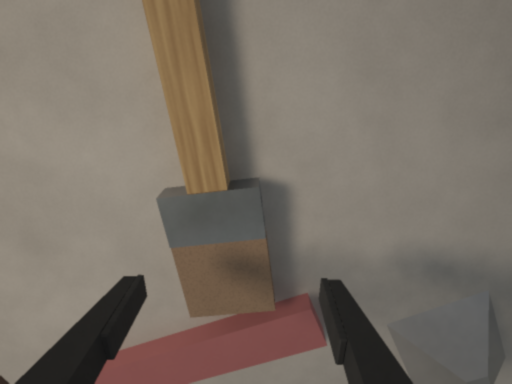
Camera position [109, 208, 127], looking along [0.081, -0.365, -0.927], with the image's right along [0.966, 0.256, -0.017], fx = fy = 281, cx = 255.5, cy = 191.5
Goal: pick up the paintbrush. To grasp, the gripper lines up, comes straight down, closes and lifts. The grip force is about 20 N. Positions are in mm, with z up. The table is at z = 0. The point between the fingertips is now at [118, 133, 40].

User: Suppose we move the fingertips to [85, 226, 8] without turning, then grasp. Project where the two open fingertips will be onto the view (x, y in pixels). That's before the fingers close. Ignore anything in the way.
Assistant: [117, 7] and [302, 8]

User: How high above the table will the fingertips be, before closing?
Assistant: 8 mm

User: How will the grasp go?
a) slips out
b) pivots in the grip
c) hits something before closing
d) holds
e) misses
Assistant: d

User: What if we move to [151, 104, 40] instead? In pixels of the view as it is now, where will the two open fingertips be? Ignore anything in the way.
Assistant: [214, 353] and [368, 357]

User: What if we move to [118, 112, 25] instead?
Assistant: [153, 298] and [297, 301]

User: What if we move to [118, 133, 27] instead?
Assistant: [157, 265] and [313, 267]

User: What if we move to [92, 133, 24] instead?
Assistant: [100, 247] and [255, 249]

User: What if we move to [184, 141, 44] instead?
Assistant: [317, 315] and [494, 318]
